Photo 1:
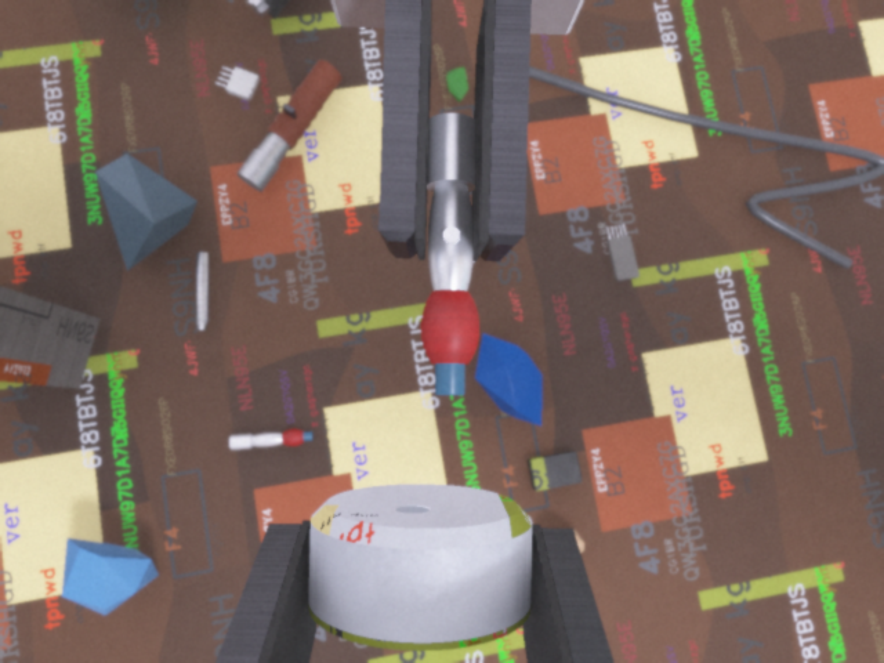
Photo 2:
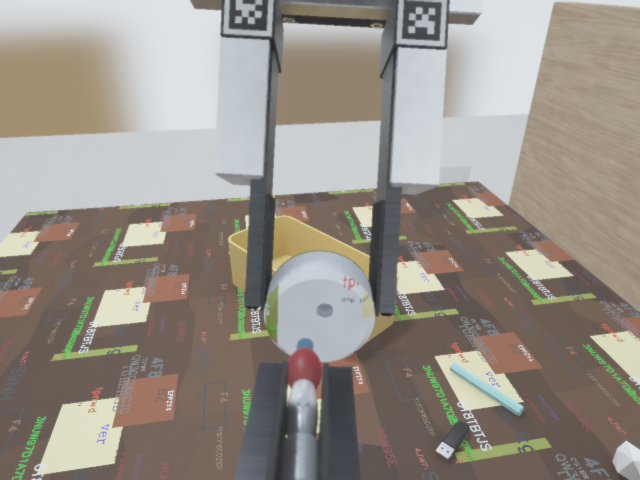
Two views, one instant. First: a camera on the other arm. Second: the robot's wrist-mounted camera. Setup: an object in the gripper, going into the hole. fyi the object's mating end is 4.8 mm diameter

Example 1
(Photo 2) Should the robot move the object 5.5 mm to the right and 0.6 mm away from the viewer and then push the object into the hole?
No. Swing the object's back end 3° toward the viewer, pivoting on its leading end. Then make that move, and push it straight in.
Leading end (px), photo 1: (449, 394)
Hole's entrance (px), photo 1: (412, 508)
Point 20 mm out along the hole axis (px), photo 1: (415, 383)
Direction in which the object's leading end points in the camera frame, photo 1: [-0.01, 1.00, -0.08]
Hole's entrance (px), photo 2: (324, 311)
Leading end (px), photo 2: (305, 344)
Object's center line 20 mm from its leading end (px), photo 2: (303, 397)
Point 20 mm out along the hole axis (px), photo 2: (324, 350)
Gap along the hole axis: 18.3 mm
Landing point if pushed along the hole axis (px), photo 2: (307, 309)
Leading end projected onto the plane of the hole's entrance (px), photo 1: (447, 510)

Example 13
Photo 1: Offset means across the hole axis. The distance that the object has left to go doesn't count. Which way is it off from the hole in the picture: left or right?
Right
